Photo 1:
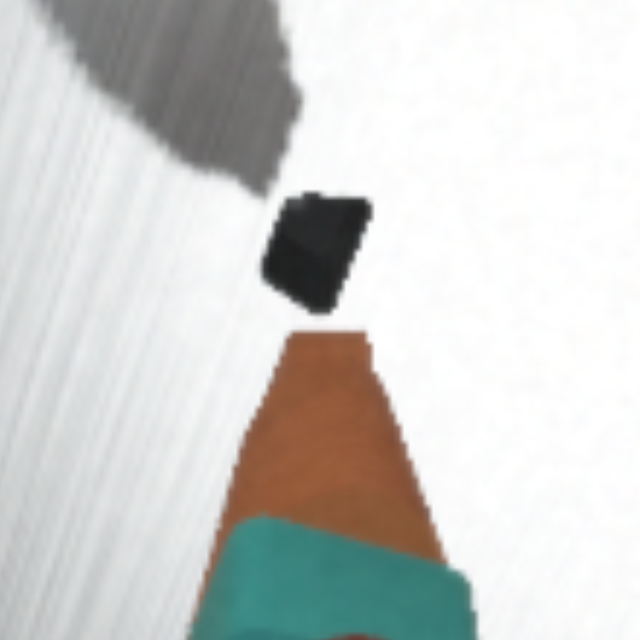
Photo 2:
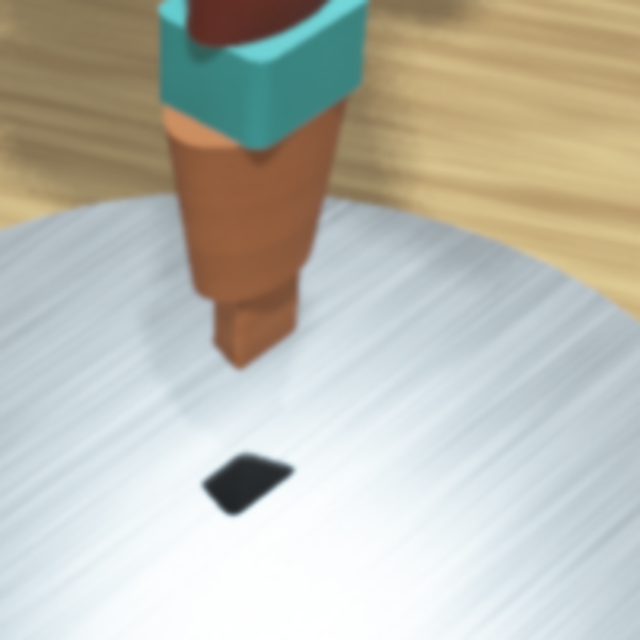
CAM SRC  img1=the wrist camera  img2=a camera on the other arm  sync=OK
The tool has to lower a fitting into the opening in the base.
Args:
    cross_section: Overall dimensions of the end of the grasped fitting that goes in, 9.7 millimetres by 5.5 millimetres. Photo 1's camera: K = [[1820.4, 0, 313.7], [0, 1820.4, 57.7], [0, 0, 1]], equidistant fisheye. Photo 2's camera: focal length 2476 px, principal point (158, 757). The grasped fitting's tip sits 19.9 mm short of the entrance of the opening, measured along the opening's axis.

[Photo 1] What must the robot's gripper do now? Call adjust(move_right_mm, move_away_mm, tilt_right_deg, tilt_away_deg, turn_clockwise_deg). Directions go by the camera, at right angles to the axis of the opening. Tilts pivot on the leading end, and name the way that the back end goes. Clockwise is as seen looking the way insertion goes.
adjust(0.0, 0.0, 0, 0, 0)
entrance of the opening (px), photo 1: (312, 248)
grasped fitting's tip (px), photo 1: (312, 375)
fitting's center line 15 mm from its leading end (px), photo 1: (311, 496)
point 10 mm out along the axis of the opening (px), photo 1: (312, 308)
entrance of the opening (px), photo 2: (243, 480)
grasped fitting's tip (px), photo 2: (249, 341)
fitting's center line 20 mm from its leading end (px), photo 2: (256, 183)
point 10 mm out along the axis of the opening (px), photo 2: (246, 412)
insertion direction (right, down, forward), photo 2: [-0.01, 0.66, 0.75]
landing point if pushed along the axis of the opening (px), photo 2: (243, 480)
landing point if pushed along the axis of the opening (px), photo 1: (312, 248)
